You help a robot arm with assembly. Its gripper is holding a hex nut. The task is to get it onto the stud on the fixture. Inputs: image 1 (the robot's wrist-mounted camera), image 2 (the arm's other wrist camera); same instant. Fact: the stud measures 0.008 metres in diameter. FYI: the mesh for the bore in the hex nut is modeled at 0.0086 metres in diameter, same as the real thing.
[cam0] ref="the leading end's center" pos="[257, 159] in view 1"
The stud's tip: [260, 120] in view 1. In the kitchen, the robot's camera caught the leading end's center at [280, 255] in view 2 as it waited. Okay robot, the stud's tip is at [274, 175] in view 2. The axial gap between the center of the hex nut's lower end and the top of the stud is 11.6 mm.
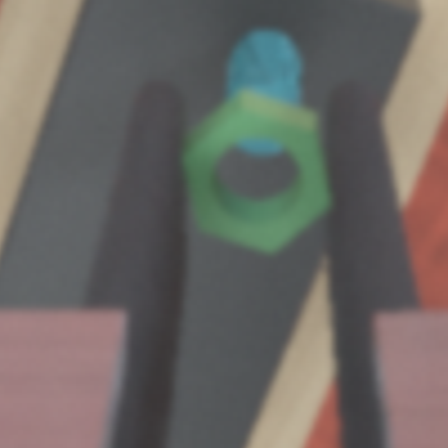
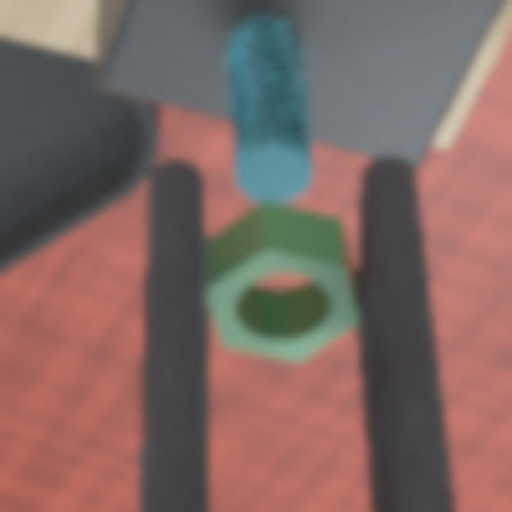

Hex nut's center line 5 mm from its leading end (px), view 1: [257, 175]
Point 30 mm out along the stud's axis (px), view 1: [252, 229]
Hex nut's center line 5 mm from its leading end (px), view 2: [282, 293]
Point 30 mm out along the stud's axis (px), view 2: [290, 399]
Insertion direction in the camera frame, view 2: [-0.04, -0.65, 0.76]
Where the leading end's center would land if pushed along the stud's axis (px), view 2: [274, 175]
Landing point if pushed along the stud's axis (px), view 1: [260, 121]
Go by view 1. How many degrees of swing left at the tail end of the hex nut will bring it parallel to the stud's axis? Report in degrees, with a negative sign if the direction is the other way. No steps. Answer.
0
